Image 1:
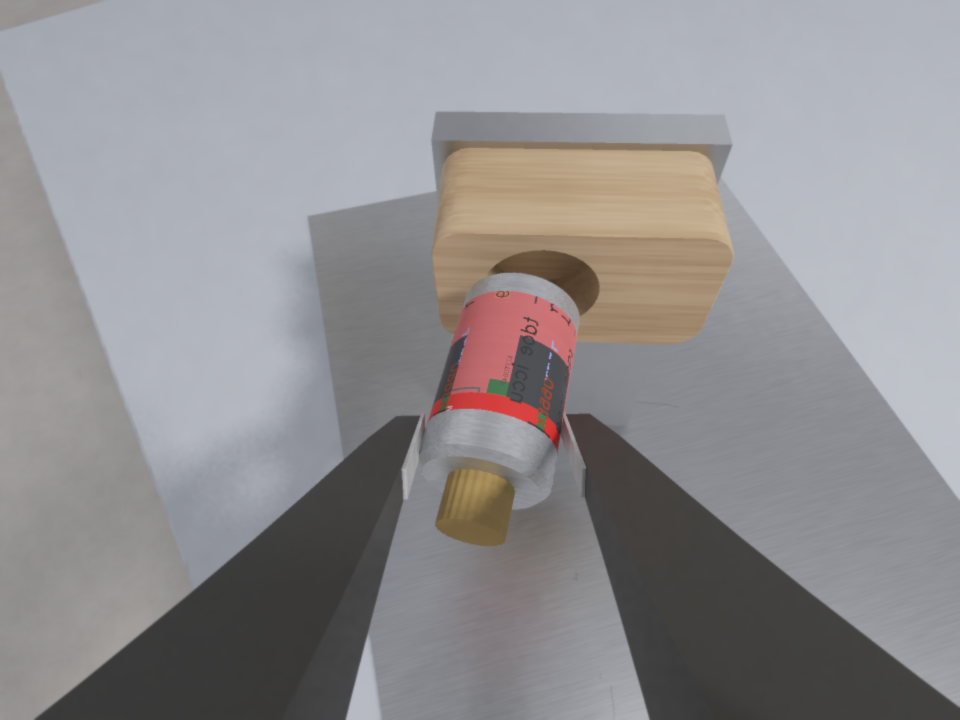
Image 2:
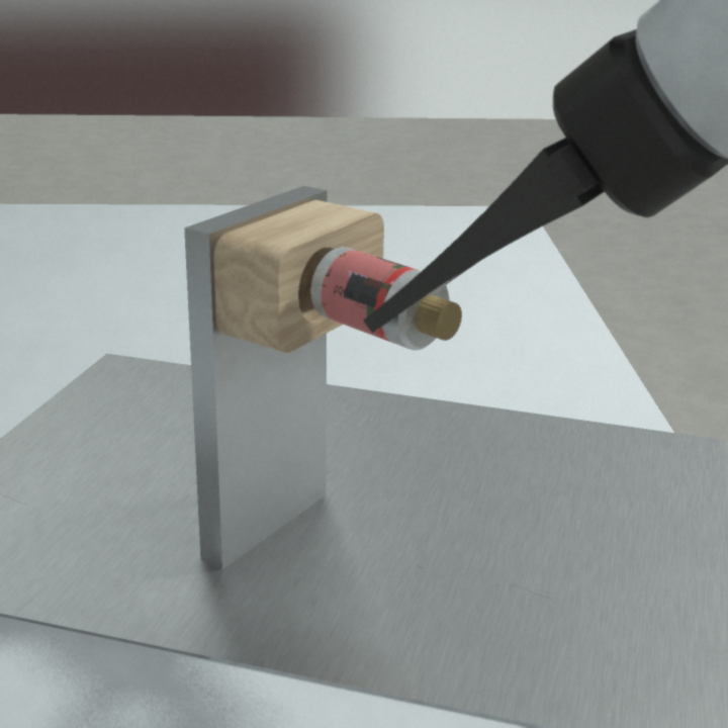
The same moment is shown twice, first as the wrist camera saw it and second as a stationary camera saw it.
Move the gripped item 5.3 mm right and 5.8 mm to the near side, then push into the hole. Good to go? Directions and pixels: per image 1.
No. That move goes the wrong way. Tilt the gripped item's back end 9° right, pivoting on its leading end. Shift the gripped item 5.3 mm right and 5.8 mm to the far side. Then slide it straight in.
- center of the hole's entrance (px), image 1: (540, 291)
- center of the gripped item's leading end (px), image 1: (522, 307)
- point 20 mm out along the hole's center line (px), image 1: (540, 344)
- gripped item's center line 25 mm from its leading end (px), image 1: (505, 379)
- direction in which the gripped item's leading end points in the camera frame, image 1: [0.22, -0.81, 0.54]
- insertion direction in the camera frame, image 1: [0.05, -0.83, 0.56]
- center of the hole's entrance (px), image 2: (321, 284)
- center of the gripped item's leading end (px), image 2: (334, 281)
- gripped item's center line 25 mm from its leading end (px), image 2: (374, 295)
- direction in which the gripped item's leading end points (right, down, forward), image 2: [-0.73, -0.29, 0.62]
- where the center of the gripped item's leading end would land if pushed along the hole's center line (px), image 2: (314, 276)
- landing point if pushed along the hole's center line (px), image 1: (523, 278)
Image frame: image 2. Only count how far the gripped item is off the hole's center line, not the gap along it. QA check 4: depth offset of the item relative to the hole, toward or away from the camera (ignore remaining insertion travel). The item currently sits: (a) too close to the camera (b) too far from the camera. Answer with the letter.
a
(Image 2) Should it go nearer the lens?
No
